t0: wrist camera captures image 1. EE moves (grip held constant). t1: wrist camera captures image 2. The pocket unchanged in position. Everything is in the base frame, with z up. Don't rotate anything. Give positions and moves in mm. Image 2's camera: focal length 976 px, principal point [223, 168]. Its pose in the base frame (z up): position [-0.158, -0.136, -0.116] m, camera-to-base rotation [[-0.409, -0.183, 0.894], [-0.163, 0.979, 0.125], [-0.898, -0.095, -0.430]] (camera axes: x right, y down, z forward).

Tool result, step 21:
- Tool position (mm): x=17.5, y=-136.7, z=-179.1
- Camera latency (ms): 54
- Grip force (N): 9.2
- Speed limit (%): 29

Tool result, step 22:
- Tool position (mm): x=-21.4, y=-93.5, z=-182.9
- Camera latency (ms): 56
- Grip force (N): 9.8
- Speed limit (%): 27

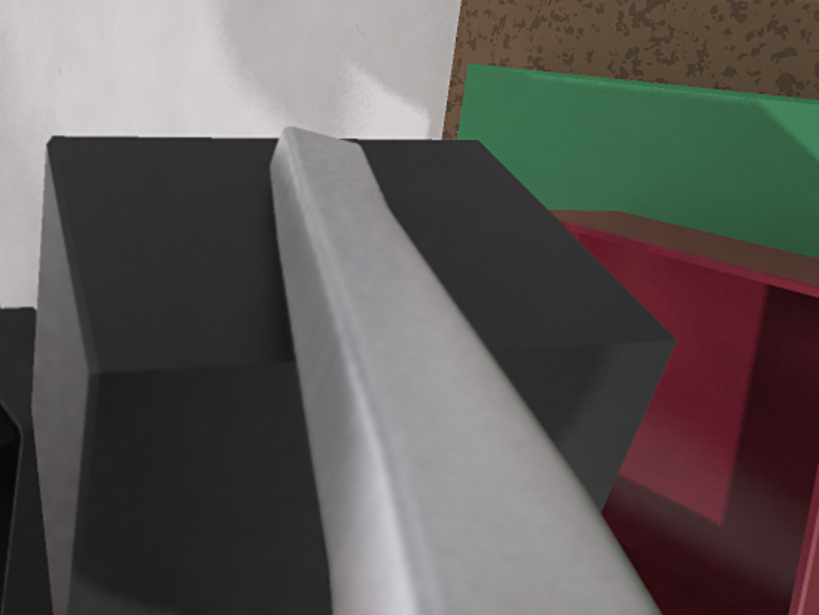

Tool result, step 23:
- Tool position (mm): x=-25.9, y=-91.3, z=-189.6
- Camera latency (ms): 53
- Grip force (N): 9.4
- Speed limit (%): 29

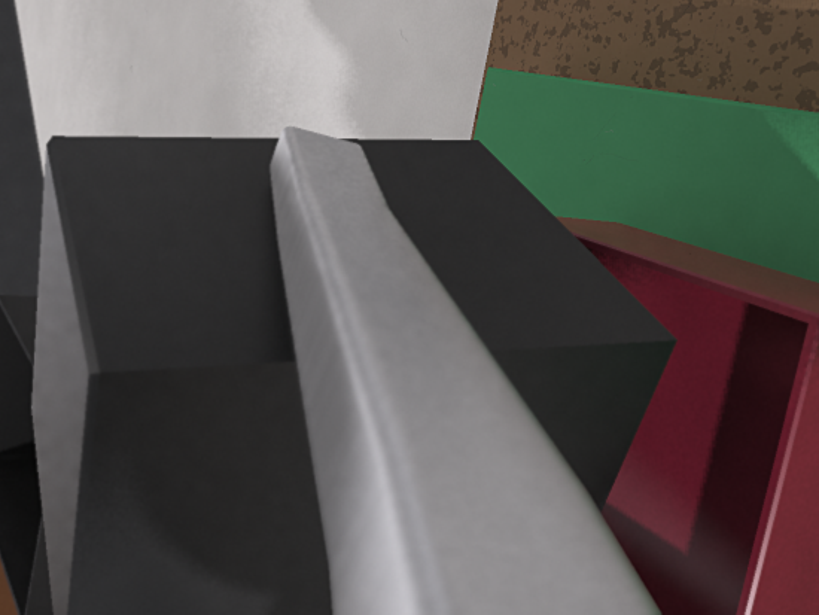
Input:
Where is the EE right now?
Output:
x=-25.9, y=-91.3, z=-189.6
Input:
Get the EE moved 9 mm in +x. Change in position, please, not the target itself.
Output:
x=9.0, y=0.0, z=0.0
